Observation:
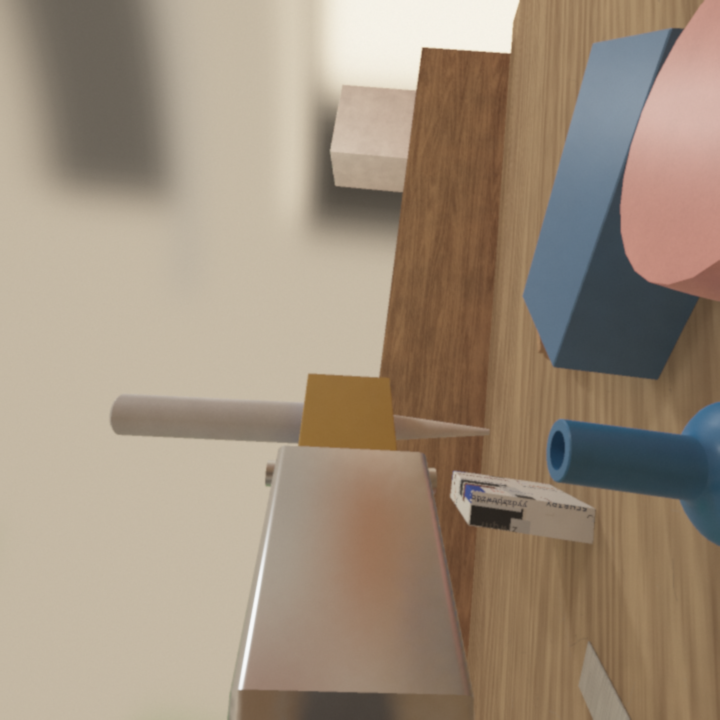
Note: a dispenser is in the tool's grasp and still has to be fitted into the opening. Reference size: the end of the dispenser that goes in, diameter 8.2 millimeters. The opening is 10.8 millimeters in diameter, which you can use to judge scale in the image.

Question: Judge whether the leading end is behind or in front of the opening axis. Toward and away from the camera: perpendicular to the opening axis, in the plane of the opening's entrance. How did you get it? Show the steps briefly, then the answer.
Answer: Leading end at (488,432), opening at (557,450)
Gap along the axis ≈ 18.1 mm
Pushed straight in, it lands at (554,440)
Its miss has a component of 3.3 px away from the viewer
Scale that way ≈ 1.36 px/mm
Offset = 3.3 / 1.36 = 2.4 mm
So: Behind
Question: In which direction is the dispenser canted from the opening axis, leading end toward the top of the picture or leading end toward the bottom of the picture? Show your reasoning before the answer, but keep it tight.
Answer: Leading end at (488,432)
50 mm back along its center line: (311,423)
If it were straight, that would be at (314,408)
The difference has a component of 14.9 px toward the bottom of the picture
At about 3.54 px/mm, that's 14.9 / 3.54 = 4.2 mm
Its tail end leans asin(4.2 / 50) = 5° that way, so its leading end points toward the top of the picture
So: Up
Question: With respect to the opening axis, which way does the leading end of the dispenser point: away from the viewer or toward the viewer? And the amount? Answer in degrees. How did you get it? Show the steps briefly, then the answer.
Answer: If it were straight, the dispenser would be seen about 77° from end-on
It's seen about 73° from end-on
Its tail end leans 77 - 73 = 4° toward the viewer, so its leading end points away from the viewer
So: 4° away
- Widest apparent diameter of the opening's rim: 40 px
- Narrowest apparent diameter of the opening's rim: 15 px
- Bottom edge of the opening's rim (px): (555,470)
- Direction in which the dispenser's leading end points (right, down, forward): [1.00, 0.05, 0.01]
